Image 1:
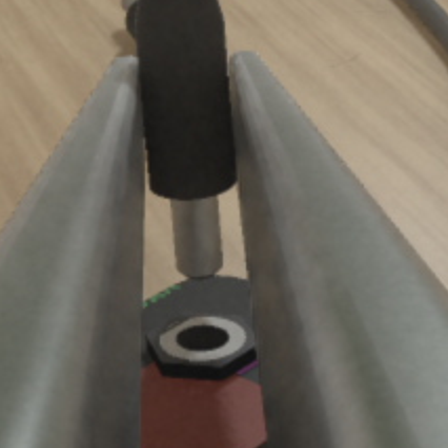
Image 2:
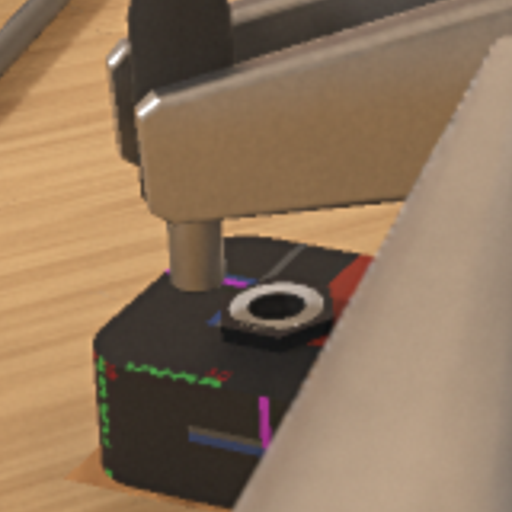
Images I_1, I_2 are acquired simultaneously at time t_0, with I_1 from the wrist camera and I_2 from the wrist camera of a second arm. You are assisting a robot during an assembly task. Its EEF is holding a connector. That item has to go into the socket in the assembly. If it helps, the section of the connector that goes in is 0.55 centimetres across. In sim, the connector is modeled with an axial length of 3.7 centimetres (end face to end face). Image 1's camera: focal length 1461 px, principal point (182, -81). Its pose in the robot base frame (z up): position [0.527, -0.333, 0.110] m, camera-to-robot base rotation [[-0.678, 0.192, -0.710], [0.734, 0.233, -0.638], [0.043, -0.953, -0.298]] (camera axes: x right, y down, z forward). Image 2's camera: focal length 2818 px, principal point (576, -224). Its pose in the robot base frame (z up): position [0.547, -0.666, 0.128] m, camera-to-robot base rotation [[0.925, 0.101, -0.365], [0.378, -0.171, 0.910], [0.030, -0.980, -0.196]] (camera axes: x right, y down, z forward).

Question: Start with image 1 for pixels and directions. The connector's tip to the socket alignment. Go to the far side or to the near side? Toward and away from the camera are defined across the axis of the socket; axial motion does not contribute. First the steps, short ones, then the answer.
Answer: Image 1: tip at (200, 272), socket at (202, 338)
Image 2: tip at (198, 284), socket at (276, 306)
Let g be the gap along the axis, d the offset away from image 1's camera, and s the offset to the right in image 1
s ≈ 0.1 mm
In image 1 it looks 7.3 mm out along the axis: 0.88 g + 0.48 d = 7.3
In image 2 it looks -7.7 mm across the axis (right is positive): -0.97 d - 0.24 s = -7.7
Solving: g = 4.0 mm, d = 7.9 mm
=> Near side
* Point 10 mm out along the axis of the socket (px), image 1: (198, 254)
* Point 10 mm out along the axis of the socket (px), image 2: (271, 217)
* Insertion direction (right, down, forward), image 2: [0.02, 0.95, 0.31]
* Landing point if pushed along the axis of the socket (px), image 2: (201, 320)
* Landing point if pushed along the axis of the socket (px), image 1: (201, 304)
